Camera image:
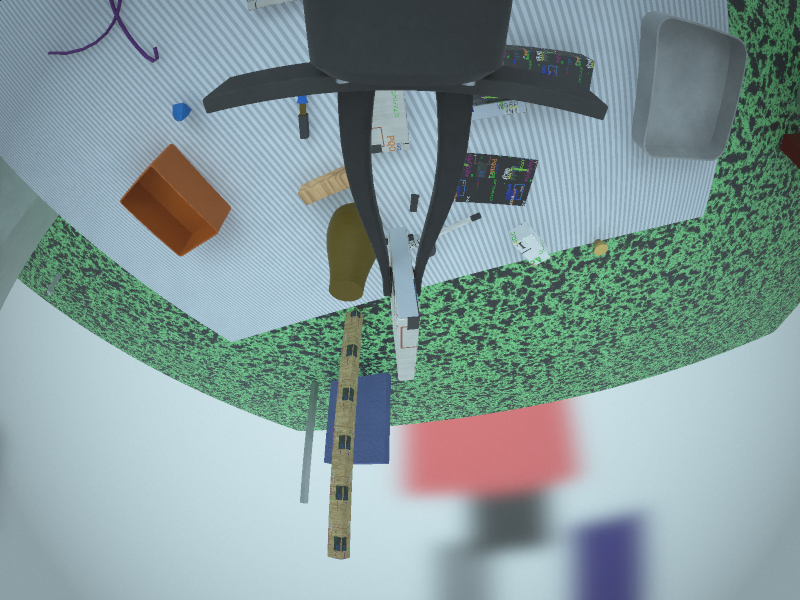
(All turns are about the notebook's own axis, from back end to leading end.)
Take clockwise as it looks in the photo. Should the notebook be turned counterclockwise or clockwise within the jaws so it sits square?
clockwise
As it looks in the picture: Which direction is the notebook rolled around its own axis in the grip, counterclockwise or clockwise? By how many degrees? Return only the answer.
counterclockwise, 7 degrees
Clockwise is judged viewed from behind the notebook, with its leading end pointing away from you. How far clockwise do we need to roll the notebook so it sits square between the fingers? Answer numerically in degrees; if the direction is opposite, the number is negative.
+7
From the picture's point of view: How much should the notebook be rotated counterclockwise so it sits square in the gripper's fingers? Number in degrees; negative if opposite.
-7
